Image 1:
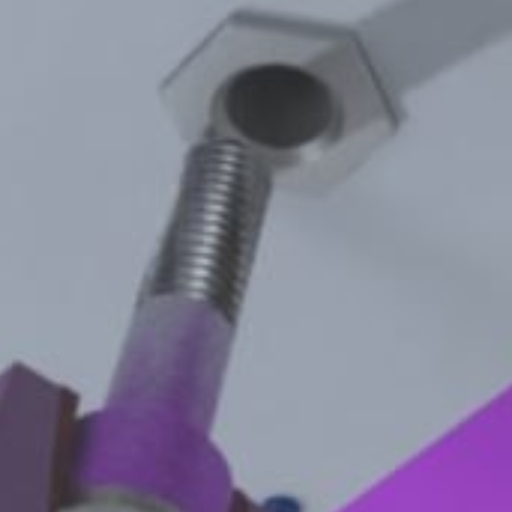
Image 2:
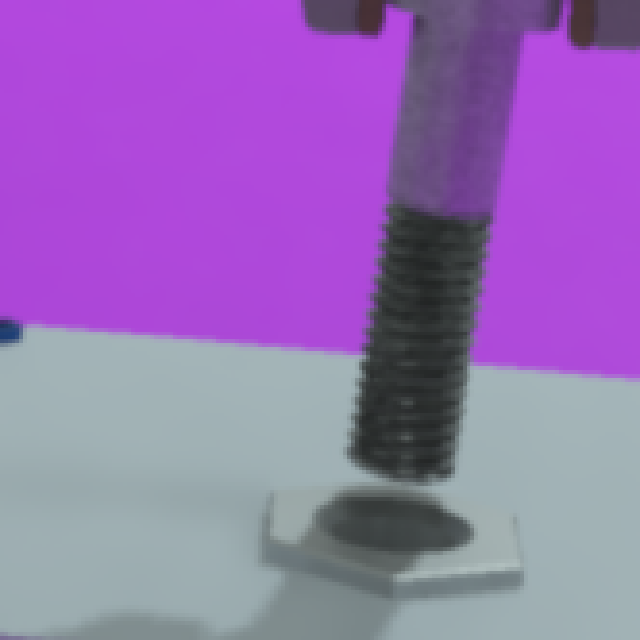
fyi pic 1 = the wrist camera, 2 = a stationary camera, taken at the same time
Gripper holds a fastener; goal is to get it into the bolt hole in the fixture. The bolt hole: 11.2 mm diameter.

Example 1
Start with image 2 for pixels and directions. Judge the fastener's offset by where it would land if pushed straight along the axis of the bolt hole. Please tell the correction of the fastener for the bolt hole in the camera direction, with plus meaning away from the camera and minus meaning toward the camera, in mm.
-7.6 mm

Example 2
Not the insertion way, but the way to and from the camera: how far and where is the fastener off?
7.6 mm too far from the camera

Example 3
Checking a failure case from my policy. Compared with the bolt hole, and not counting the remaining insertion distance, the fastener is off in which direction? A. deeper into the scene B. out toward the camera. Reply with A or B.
A

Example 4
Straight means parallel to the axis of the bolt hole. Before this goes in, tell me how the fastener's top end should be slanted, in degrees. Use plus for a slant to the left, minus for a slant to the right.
+5°

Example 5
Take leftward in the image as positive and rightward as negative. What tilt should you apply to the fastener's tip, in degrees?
-5°
